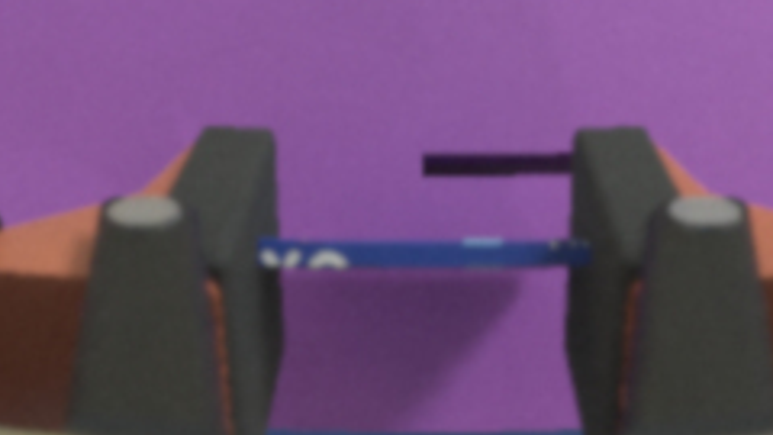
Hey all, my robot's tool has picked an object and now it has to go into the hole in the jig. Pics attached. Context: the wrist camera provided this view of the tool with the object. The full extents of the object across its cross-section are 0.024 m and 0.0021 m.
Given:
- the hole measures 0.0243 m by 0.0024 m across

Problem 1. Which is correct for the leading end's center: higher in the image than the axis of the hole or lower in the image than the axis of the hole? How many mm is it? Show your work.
Leading end at (424, 259), hole at (541, 164)
Gap along the axis ≈ 1.4 mm
Pushed straight in, it lands at (424, 259)
Its miss has a component of 94.2 px toward the bottom of the picture
Scale that way ≈ 9.82 px/mm
Offset = 94.2 / 9.82 = 9.6 mm
Answer: 9.6 mm lower
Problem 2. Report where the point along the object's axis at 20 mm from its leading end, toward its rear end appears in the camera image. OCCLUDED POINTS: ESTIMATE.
(424, 257)
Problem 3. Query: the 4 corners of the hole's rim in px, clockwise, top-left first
(421, 153), (658, 149), (659, 173), (421, 177)
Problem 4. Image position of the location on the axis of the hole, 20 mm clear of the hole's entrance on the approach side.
(565, 142)
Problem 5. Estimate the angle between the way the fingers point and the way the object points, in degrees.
27
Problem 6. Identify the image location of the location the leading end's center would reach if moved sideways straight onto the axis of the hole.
(542, 162)
